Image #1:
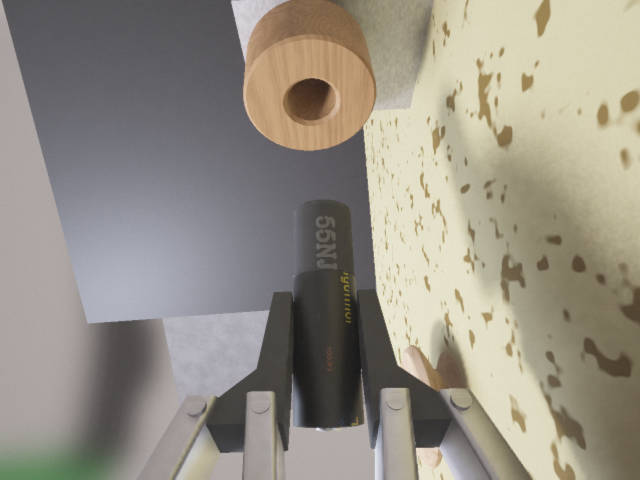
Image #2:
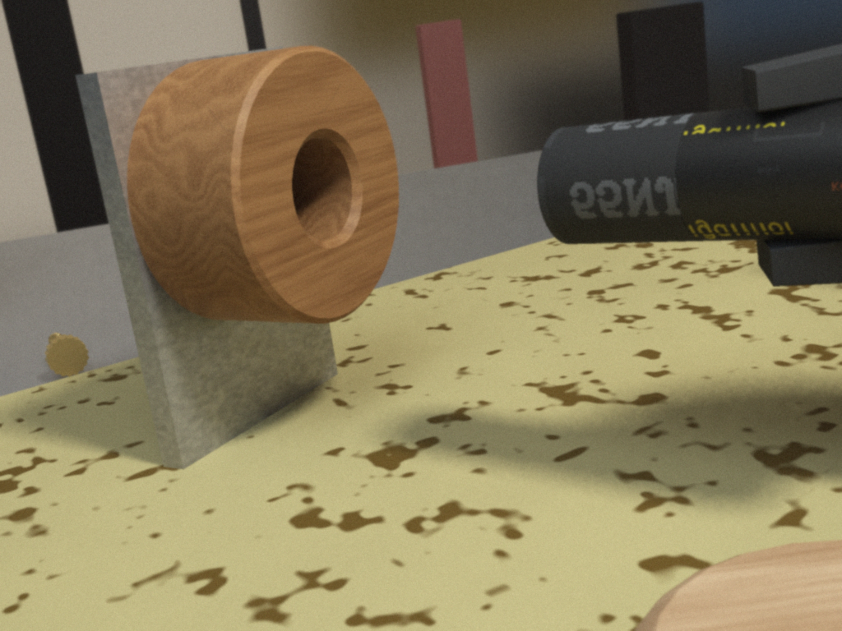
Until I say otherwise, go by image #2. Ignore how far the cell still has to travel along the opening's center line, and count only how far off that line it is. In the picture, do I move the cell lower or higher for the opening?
Move it higher in the picture.

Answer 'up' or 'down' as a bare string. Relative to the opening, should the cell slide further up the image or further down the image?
up

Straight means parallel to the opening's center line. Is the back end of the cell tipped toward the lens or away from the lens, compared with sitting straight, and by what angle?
Toward the lens, 8°

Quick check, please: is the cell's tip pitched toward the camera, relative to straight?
No

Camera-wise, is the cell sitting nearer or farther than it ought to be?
nearer
